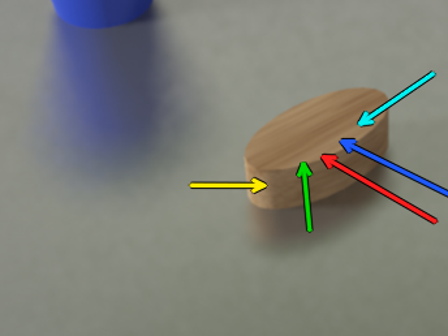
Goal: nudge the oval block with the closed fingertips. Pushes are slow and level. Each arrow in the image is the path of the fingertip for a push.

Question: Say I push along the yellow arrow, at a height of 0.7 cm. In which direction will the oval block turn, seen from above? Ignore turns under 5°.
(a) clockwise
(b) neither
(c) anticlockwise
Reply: c
